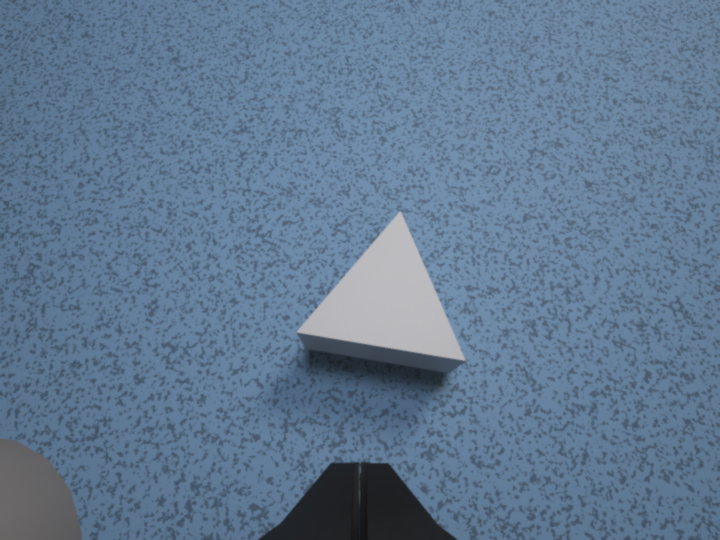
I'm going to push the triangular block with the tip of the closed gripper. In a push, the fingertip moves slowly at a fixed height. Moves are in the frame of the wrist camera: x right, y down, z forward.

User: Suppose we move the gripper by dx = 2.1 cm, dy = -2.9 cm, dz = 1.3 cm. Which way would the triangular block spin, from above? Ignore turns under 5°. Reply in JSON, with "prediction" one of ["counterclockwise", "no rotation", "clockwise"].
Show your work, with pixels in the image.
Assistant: The push goes from (359, 474) to (439, 342).
In the image, it goes mostly up.
The center of mass is at (385, 308).
The push's line passes right of the center of mass.
Pushing up, right of the center of mass, turns it counterclockwise.
Answer: {"prediction": "counterclockwise"}
